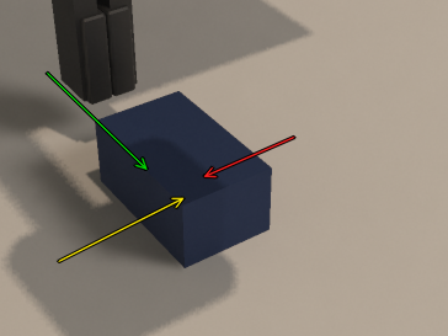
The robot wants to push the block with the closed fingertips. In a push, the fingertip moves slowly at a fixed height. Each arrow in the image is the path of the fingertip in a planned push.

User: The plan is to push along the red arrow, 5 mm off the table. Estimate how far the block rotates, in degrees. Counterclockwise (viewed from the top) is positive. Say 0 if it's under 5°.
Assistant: 0

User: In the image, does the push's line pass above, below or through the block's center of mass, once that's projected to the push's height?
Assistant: Through it

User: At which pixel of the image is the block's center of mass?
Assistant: (181, 174)

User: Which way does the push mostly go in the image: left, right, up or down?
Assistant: left
